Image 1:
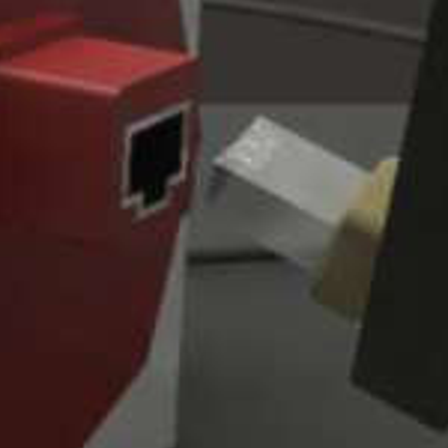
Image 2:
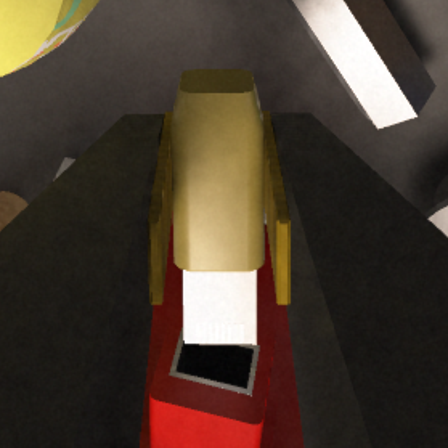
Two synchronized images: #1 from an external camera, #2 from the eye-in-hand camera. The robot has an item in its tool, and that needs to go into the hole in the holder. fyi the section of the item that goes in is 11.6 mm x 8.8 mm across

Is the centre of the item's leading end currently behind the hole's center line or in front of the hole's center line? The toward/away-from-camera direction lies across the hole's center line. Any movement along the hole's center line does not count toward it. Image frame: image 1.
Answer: In front

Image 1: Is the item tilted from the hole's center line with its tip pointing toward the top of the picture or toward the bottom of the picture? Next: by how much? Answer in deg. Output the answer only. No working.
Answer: Up, 16°

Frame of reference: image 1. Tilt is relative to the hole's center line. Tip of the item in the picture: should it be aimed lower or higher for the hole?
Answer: lower

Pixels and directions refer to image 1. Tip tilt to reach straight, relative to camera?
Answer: 13° away from the camera.

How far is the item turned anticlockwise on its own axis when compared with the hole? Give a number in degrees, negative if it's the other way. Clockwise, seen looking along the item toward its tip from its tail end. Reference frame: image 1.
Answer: +11

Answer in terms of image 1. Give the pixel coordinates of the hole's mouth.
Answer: (156, 153)

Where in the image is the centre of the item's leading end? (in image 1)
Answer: (228, 162)

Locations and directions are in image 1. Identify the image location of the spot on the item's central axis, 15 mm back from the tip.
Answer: (348, 226)

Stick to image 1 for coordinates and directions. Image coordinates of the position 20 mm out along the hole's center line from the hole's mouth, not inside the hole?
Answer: (317, 186)

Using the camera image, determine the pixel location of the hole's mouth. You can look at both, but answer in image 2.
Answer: (215, 360)

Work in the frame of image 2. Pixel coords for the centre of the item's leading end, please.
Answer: (220, 332)

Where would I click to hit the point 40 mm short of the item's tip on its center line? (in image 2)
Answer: (217, 102)

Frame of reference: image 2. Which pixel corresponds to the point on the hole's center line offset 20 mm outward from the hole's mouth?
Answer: (220, 285)

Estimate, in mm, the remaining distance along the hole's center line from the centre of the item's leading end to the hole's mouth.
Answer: 9.4 mm

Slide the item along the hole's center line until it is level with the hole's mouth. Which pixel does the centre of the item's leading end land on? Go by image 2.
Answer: (217, 365)

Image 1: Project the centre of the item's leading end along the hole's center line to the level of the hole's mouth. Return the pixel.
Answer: (153, 147)

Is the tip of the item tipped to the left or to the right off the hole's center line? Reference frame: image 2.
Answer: Right

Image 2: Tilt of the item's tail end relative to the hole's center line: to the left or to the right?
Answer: Left

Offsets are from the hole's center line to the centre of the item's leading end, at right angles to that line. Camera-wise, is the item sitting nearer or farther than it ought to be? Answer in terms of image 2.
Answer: nearer

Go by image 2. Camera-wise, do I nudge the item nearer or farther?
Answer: farther
